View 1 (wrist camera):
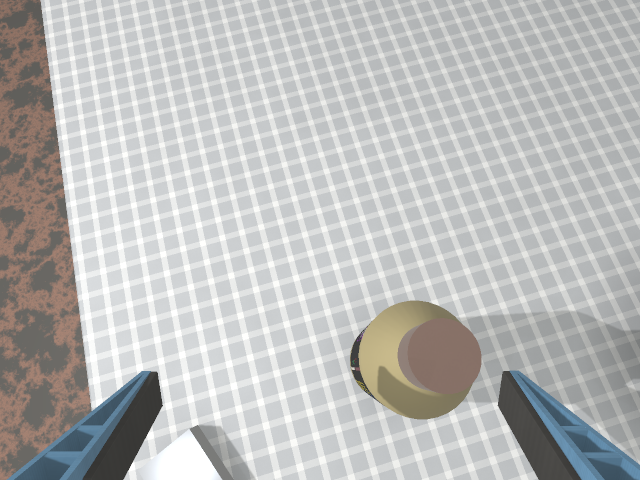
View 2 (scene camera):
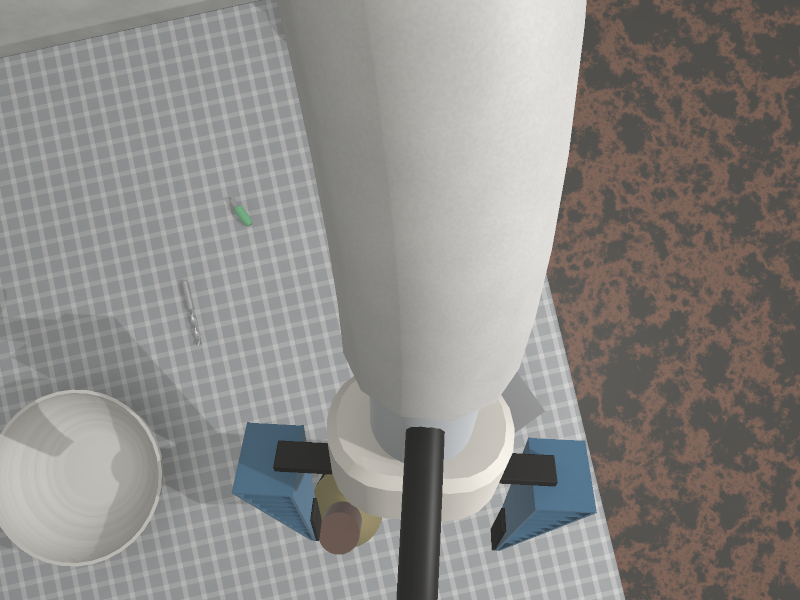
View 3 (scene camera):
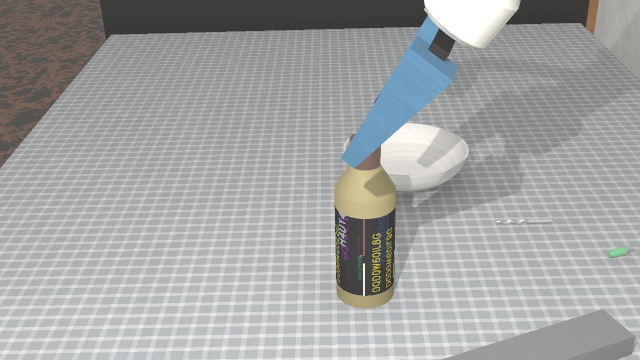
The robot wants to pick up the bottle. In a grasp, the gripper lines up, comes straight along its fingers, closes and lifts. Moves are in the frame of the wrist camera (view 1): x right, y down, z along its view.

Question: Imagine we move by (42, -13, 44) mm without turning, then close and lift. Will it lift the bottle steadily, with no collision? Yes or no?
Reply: Yes

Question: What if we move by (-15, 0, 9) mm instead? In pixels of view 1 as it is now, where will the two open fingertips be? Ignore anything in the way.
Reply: (127, 379) and (443, 379)

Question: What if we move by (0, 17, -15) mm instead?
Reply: (140, 467) and (522, 468)

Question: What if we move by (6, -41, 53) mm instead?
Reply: (219, 254) and (461, 252)

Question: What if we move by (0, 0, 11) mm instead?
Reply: (172, 377) and (486, 377)
